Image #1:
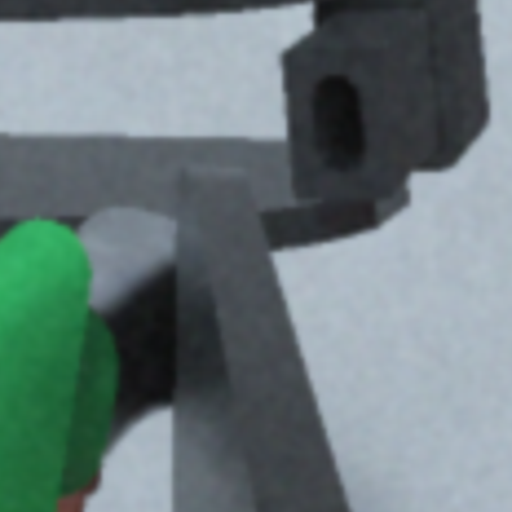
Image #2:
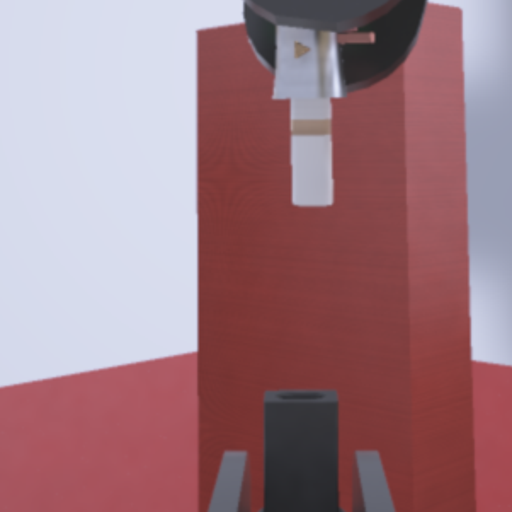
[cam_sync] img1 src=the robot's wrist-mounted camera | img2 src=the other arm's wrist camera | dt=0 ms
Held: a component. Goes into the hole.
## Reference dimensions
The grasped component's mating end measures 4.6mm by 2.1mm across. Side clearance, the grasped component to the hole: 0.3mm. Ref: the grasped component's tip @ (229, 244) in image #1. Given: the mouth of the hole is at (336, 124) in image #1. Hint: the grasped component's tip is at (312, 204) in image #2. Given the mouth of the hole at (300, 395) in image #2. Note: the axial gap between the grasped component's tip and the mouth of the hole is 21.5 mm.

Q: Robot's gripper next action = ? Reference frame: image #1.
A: Swing the component's tail end 3.9° right, pivoting on its leading end. Twist it 14.6° counterclockwise, as seen from its tail end. Move the component 2 mm up in the image. Then push it straight in.
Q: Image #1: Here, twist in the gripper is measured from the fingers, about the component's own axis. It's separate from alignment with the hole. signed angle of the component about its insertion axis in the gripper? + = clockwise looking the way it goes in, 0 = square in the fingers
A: +9.3°
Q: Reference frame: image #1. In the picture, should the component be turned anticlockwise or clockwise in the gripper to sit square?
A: anticlockwise
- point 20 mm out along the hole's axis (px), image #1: (246, 206)
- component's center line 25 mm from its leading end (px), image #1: (27, 385)
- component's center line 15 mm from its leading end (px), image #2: (309, 72)
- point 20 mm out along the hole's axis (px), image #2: (300, 217)
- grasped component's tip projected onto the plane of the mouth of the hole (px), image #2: (313, 397)
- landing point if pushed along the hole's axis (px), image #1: (328, 151)
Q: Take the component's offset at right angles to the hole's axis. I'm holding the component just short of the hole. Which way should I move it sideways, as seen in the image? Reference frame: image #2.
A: Left.
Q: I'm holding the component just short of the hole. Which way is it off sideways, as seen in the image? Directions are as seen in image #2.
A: Right.
